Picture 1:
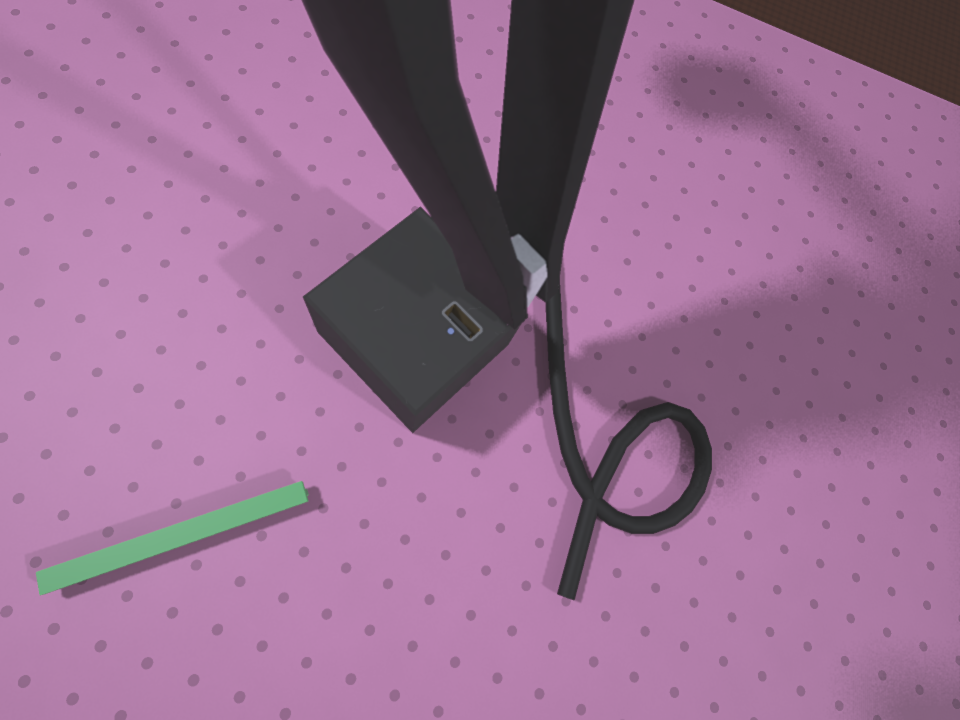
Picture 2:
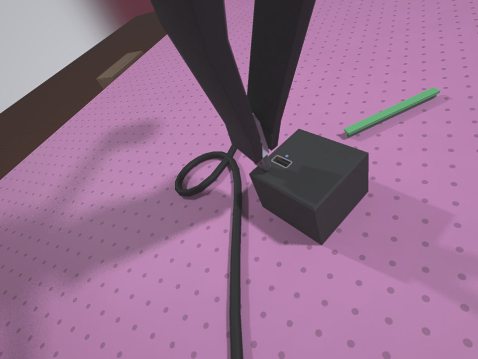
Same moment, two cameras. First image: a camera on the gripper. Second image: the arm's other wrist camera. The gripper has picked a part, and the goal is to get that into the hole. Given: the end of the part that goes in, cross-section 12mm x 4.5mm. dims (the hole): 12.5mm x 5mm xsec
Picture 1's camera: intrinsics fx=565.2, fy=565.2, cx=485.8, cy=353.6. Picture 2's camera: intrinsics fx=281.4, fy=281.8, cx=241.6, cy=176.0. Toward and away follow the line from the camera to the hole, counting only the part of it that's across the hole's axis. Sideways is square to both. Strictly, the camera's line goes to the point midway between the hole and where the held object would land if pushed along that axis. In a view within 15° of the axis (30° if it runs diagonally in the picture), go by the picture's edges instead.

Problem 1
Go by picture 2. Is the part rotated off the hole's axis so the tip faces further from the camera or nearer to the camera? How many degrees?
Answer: 0 degrees

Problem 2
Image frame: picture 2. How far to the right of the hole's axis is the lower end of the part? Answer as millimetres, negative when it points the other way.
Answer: -12.3

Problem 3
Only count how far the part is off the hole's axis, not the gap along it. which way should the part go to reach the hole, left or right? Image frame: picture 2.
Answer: right

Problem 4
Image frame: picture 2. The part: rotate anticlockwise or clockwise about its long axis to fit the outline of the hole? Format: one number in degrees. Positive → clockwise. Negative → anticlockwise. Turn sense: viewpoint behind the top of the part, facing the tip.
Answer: -2

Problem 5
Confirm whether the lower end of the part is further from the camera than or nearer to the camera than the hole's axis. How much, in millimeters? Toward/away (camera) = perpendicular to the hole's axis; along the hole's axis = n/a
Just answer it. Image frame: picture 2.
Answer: Nearer, 1.6 mm

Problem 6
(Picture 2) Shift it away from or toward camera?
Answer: Away
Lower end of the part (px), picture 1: (499, 309)
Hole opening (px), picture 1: (462, 321)
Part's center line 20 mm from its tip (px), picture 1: (510, 284)
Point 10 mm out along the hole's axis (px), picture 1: (465, 310)
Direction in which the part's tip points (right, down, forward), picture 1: [-0.15, 0.28, 0.95]
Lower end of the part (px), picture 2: (262, 165)
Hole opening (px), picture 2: (281, 161)
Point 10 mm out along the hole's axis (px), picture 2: (278, 150)
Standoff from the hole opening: 3.1 mm
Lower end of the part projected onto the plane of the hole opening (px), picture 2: (264, 168)
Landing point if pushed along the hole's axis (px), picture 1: (497, 312)
